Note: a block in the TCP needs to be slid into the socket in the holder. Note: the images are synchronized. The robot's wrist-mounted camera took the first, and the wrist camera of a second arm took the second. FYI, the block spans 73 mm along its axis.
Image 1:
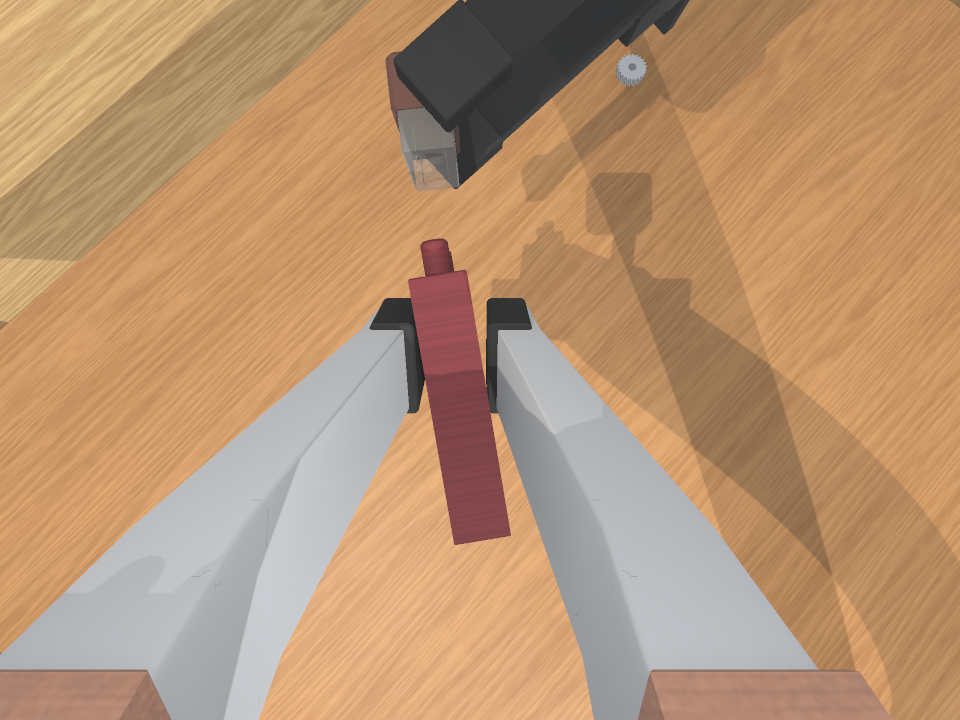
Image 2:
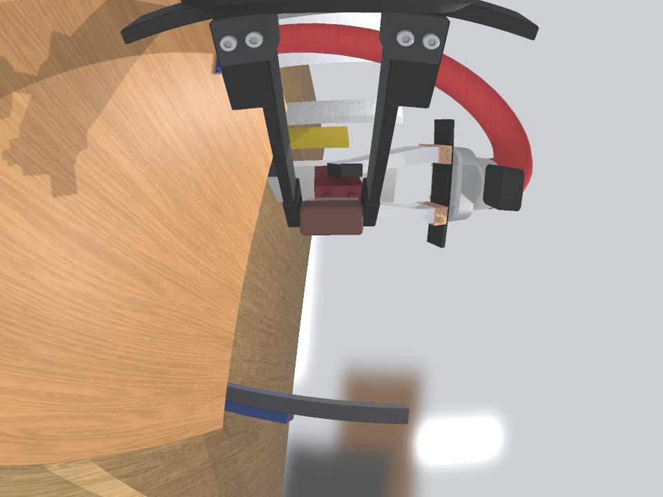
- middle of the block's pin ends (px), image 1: (436, 247)
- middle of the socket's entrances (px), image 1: (433, 171)
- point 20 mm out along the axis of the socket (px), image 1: (442, 243)
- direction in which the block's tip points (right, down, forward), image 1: [-0.17, -0.98, -0.06]
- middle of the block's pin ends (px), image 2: (340, 199)
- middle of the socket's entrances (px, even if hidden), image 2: (331, 207)
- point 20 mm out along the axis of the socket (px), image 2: (331, 198)
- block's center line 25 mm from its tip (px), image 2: (337, 188)
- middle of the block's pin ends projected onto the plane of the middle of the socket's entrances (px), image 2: (341, 209)
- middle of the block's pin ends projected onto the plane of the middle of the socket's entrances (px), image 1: (427, 164)

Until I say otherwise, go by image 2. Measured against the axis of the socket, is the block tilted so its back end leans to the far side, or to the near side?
near side

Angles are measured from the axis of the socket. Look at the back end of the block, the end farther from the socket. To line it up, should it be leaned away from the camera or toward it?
Away

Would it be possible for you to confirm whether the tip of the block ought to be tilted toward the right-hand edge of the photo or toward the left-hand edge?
It ought to be tilted toward the left-hand edge.

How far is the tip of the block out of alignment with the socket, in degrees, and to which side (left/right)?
2 degrees, right

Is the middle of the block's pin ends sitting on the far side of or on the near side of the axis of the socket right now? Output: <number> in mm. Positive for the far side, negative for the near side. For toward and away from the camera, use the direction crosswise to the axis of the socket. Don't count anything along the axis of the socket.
2

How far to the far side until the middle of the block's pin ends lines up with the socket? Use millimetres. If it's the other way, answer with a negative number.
-2

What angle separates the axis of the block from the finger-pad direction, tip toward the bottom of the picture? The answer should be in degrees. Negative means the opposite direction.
10

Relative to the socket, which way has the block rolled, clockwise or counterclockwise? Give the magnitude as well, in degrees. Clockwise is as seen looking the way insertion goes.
0°

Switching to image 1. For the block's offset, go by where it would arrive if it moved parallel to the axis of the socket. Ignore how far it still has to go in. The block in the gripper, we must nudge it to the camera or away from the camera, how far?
Away from the camera, 6 mm.

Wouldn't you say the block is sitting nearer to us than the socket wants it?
Yes

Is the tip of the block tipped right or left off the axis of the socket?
left

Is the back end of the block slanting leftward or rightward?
It slants rightward.
